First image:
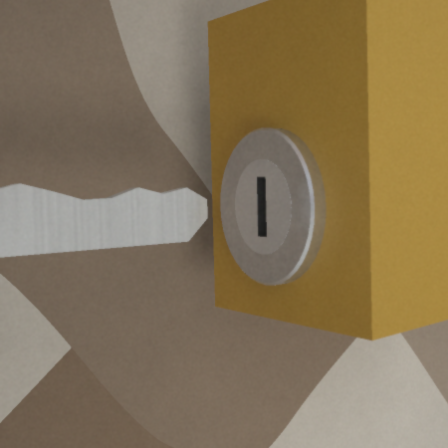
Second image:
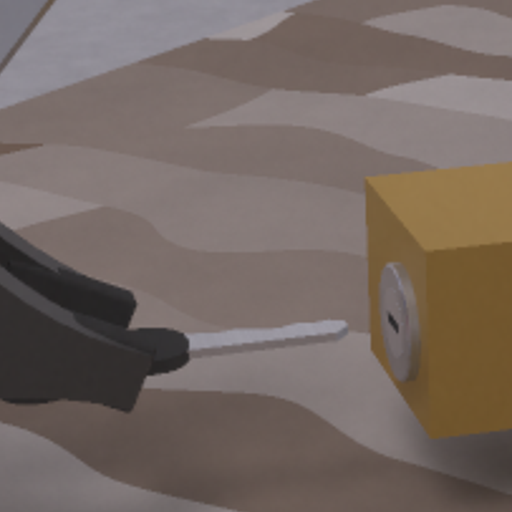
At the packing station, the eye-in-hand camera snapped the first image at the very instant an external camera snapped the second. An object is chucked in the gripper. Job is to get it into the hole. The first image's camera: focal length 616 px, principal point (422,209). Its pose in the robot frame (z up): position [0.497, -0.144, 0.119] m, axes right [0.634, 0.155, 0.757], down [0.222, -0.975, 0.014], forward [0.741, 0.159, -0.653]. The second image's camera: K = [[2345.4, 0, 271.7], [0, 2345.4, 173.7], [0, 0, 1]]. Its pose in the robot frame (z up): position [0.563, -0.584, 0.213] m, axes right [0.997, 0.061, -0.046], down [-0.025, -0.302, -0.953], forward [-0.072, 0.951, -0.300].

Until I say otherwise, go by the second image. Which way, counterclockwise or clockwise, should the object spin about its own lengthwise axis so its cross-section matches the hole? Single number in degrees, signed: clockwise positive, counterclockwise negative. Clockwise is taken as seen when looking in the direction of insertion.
0
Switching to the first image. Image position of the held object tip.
(203,208)
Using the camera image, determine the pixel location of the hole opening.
(261,206)
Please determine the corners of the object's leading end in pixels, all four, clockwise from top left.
(200,199), (207,199), (207,218), (200,217)
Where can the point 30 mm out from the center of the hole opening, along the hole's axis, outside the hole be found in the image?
(47,215)
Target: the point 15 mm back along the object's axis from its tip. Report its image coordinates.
(93,213)
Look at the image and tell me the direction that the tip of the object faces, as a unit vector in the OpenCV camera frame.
[0.65, -0.04, 0.76]
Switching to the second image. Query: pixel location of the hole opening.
(393,322)
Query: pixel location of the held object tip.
(346,327)
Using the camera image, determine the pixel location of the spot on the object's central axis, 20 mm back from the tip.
(250,338)
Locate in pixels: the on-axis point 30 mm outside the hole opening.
(250,339)
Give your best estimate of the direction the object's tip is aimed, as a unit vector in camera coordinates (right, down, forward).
[0.98, -0.10, 0.18]
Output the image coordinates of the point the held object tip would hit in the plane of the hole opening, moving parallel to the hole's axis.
(393,321)
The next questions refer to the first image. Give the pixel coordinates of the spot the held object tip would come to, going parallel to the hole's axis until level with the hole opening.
(262,206)
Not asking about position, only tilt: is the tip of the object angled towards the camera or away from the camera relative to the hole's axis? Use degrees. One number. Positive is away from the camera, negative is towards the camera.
0
